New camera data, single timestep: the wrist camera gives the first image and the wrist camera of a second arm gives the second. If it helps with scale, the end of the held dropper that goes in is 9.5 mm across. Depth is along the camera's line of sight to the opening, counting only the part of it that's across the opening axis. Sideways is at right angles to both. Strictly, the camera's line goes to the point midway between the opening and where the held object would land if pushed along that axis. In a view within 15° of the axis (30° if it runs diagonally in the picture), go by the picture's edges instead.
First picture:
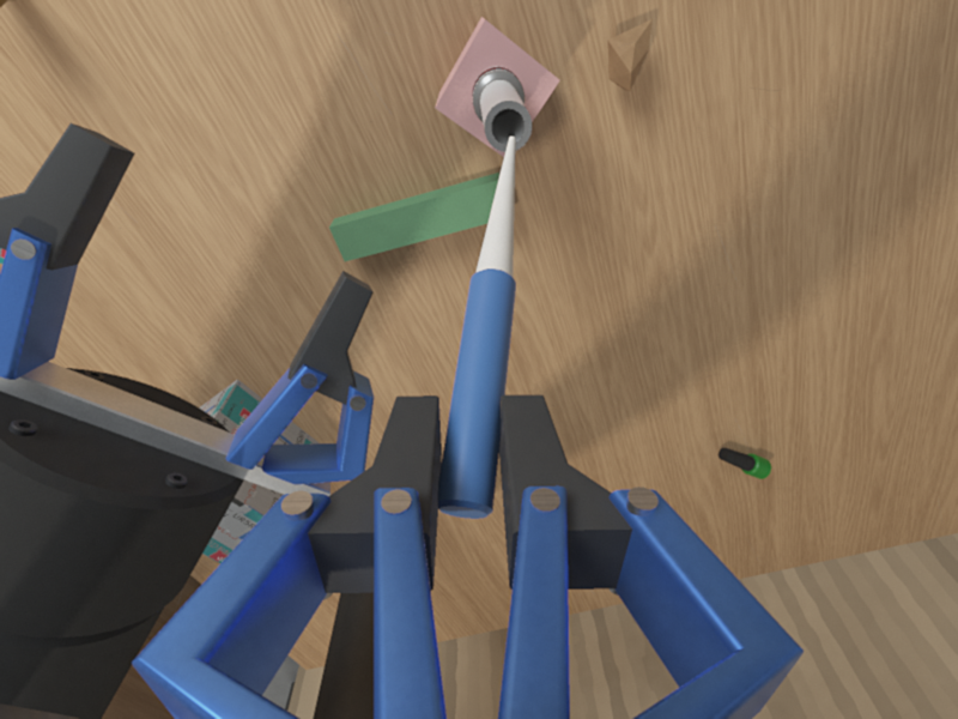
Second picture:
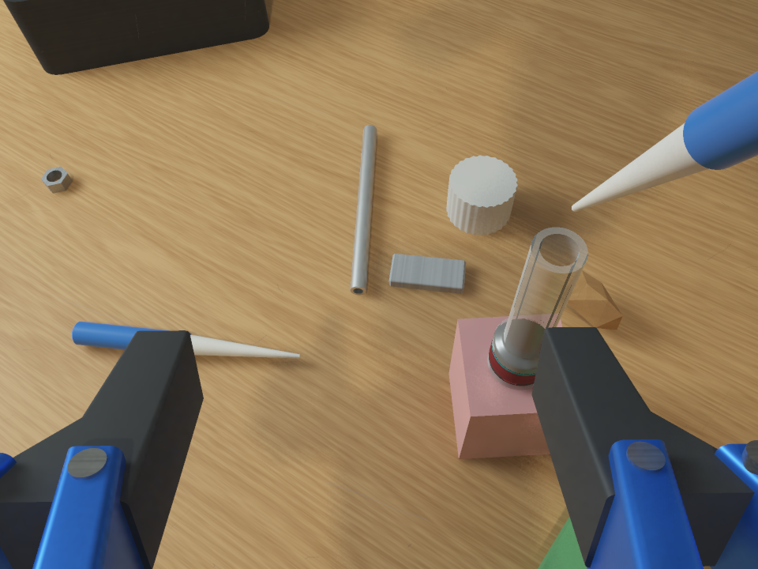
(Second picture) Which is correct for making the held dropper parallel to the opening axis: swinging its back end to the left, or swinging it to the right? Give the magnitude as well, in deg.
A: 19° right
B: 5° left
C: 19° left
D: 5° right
C
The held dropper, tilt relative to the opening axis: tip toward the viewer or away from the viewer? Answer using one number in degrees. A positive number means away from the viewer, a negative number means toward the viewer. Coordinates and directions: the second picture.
20
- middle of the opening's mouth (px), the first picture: (508, 127)
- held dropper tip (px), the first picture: (512, 139)
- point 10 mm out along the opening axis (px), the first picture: (510, 133)
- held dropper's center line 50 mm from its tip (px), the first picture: (494, 271)
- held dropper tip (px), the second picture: (575, 208)
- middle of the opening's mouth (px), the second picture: (559, 249)
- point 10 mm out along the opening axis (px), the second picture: (567, 227)
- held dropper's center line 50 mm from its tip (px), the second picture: (700, 144)
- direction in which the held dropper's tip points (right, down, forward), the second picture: [-0.13, 0.10, 0.99]
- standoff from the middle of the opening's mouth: 18.3 mm
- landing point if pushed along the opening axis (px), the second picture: (559, 249)
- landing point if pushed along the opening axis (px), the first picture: (508, 127)
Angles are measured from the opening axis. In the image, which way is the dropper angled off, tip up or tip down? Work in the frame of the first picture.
Tip up
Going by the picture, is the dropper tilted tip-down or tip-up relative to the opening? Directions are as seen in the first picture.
tip-up
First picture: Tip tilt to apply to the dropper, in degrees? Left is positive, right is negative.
+8°
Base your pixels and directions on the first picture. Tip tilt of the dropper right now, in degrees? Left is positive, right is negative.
-8°
